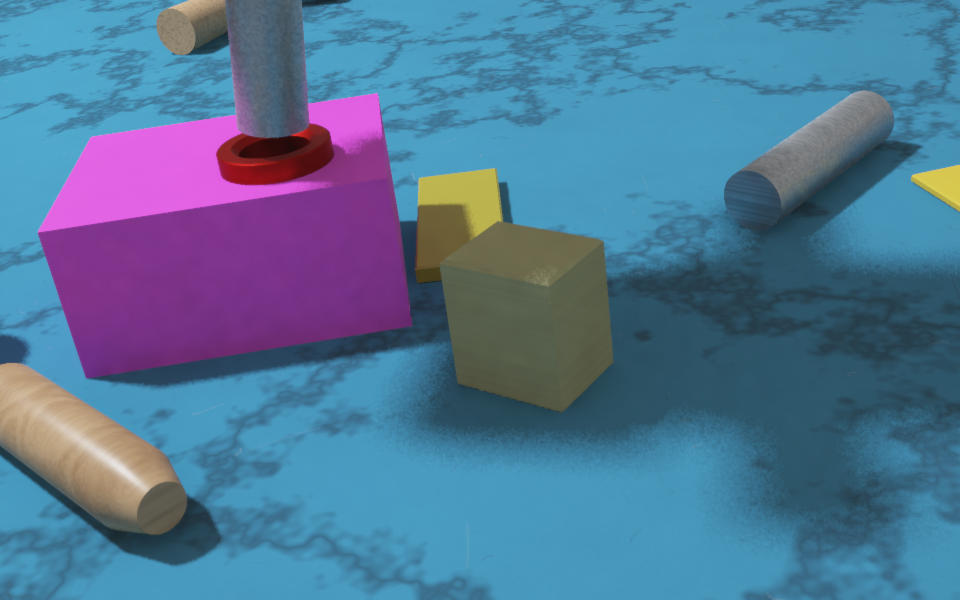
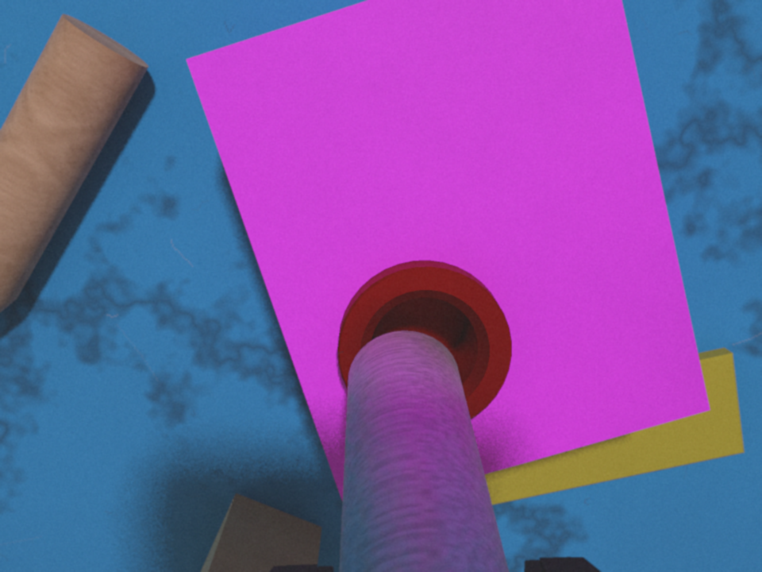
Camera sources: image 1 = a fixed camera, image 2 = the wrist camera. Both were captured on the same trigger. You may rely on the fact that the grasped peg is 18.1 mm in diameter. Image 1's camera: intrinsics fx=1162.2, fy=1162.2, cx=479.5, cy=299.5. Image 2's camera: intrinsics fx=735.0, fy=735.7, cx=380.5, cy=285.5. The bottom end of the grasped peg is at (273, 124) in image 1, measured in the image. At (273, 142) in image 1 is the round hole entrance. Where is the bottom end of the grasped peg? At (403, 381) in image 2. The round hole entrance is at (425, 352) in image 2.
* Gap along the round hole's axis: 6.2 mm
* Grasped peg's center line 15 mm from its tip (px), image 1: (268, 67)
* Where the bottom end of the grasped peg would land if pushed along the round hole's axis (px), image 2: (402, 368)
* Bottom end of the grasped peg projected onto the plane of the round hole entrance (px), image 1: (278, 147)
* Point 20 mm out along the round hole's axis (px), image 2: (435, 397)
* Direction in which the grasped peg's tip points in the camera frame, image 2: [-0.02, -0.36, 0.93]
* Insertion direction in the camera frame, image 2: [-0.01, -0.23, 0.97]
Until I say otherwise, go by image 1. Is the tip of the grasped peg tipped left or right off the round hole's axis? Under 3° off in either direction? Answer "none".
Left
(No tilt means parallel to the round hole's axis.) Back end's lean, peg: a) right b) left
a
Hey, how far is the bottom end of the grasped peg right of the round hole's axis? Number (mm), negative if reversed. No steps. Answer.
1.0
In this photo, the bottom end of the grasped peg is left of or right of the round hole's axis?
Right
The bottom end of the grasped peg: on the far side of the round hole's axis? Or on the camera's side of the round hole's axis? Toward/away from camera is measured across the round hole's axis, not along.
Camera's side
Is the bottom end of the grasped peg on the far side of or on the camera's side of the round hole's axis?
Camera's side
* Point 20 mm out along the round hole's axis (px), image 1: (256, 67)
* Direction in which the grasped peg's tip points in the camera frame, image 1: [-0.01, 0.87, 0.49]
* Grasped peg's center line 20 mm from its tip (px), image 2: (410, 451)
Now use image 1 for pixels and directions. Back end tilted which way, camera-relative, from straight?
Toward the camera.
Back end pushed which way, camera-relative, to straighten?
Away from the camera.
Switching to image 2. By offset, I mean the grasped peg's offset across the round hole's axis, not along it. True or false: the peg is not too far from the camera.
False
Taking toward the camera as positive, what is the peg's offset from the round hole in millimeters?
-2.1 mm
